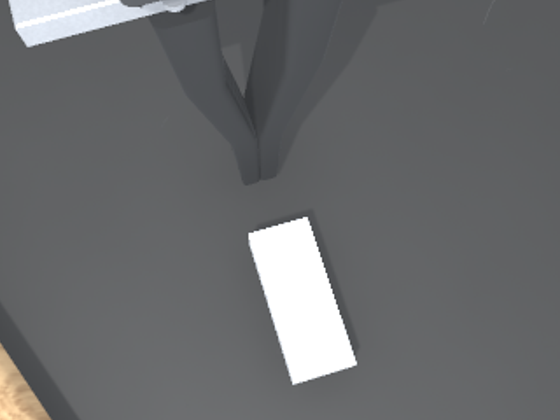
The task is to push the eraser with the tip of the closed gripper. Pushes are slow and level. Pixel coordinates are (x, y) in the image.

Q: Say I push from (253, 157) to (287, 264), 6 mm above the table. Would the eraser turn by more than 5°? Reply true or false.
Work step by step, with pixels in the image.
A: In the image, it goes mostly down.
The center of mass is at (299, 301).
The push's line passes through the center of mass.
Pushing down, through the center of mass, slides it with almost no turn.
Answer: false
